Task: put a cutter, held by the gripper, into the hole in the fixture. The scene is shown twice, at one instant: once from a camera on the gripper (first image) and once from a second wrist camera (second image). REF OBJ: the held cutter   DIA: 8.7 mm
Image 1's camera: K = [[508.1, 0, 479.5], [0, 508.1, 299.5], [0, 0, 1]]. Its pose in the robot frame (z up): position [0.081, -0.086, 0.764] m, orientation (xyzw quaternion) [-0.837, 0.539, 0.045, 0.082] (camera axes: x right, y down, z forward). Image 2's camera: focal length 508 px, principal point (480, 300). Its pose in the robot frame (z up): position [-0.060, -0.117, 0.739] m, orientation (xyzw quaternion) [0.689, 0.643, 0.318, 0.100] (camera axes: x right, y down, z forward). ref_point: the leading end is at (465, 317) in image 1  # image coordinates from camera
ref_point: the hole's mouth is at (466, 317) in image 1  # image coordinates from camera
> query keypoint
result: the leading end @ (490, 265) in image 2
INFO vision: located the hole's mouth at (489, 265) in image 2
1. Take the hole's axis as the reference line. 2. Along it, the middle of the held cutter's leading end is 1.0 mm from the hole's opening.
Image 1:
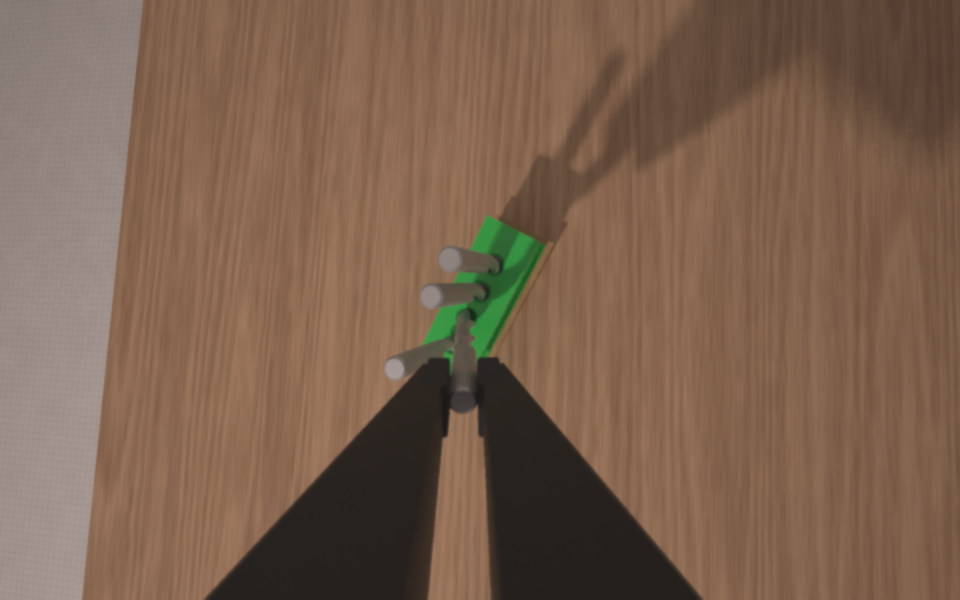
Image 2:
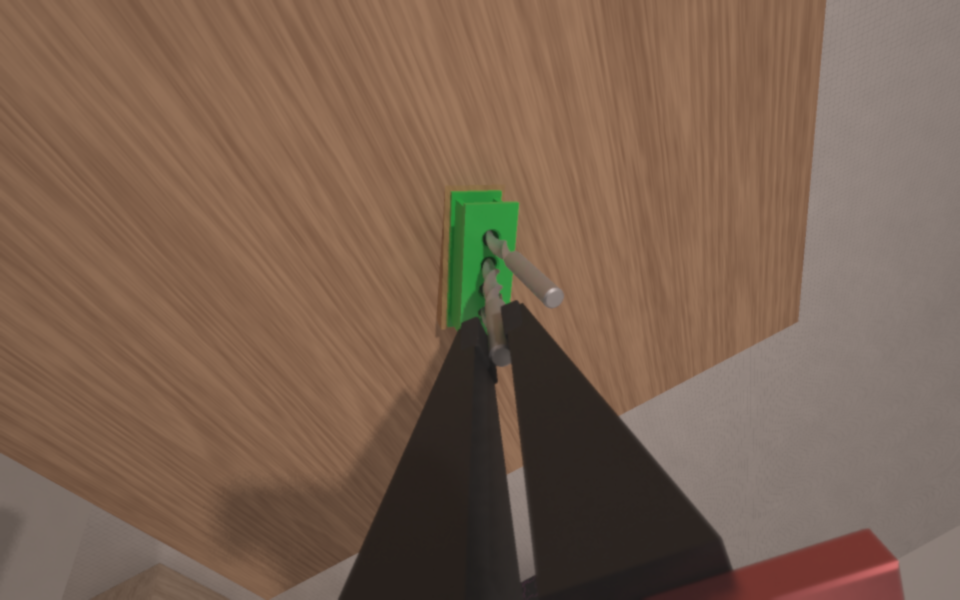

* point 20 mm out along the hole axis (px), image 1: (454, 321)
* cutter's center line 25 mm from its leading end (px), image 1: (465, 332)
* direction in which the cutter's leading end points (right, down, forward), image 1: [-0.02, -0.22, 0.97]
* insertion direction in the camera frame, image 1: [0.23, -0.04, 0.97]
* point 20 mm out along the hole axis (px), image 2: (503, 280)
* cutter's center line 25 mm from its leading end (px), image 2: (492, 283)
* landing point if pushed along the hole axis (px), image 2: (489, 265)
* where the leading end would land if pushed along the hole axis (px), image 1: (466, 317)
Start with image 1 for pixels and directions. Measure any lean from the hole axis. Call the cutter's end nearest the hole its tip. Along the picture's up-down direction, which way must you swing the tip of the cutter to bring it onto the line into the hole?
Downward
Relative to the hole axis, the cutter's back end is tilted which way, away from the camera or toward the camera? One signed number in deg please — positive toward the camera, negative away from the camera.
11
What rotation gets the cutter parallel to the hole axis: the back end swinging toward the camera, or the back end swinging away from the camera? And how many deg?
11° away
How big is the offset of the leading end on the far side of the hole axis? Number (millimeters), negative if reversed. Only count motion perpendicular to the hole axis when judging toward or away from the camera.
0
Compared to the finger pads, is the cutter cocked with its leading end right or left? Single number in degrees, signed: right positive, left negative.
0
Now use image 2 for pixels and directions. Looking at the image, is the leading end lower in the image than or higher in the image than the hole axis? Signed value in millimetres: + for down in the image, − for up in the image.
0
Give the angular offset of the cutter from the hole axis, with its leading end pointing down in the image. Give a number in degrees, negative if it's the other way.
4
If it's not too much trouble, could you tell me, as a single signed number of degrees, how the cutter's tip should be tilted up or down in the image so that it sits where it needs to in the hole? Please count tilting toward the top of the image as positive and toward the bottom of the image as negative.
+4°
